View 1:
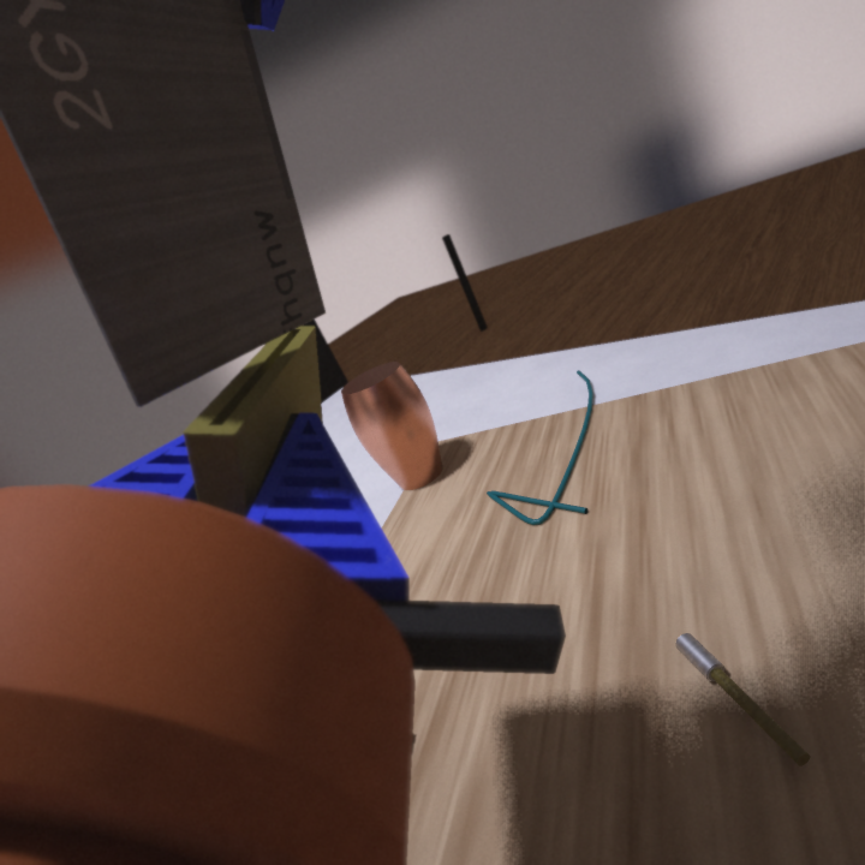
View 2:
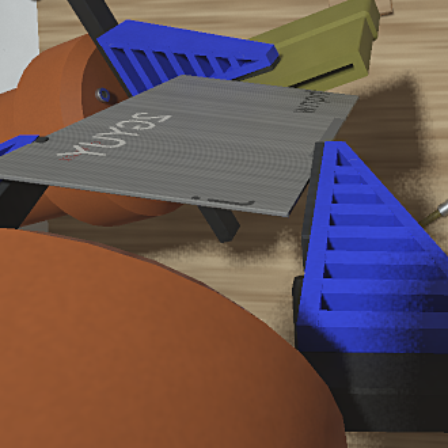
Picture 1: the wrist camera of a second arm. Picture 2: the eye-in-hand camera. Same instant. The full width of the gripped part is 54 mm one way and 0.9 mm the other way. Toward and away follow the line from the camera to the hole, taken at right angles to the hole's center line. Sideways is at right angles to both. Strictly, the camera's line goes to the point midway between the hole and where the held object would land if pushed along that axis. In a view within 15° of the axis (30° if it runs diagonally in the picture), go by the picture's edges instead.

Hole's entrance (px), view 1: x=264, y=366
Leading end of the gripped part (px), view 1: x=248, y=352
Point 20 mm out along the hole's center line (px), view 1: x=252, y=269
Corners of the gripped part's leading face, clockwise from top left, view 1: x=143, y=404, x=320, y=315, x=322, y=315, x=147, y=404
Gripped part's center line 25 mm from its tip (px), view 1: x=205, y=229
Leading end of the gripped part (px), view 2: x=269, y=86
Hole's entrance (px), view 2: x=270, y=96
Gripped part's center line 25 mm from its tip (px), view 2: x=243, y=106
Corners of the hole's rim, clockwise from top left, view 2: x=190, y=121, x=351, y=63, x=354, y=70, x=194, y=127
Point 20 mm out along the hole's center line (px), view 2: x=256, y=125
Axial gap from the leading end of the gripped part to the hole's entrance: 2 mm
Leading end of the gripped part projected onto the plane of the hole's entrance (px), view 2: x=271, y=83
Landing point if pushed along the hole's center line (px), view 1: x=250, y=362

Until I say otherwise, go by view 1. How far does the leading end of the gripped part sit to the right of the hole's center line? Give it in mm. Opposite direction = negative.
-3

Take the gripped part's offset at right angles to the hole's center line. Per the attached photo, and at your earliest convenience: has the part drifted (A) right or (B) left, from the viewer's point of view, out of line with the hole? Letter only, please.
B

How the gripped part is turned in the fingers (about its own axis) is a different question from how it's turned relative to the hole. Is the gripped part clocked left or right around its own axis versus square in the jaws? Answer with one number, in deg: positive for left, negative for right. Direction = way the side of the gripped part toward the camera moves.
4.3

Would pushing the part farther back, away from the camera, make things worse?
Yes

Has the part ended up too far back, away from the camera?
Yes

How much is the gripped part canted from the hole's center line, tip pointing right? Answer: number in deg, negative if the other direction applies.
10.6

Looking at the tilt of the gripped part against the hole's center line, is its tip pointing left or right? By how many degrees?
Right, 10.6 degrees

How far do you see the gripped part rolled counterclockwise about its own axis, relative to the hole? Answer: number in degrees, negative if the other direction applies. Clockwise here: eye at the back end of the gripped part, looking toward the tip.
-26.3

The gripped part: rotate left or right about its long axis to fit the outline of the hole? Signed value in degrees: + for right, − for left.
26.3

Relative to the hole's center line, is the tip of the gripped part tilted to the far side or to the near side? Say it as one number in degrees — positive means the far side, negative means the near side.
-4.2

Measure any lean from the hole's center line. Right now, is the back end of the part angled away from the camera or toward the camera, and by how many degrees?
Away from the camera, 4.2 degrees
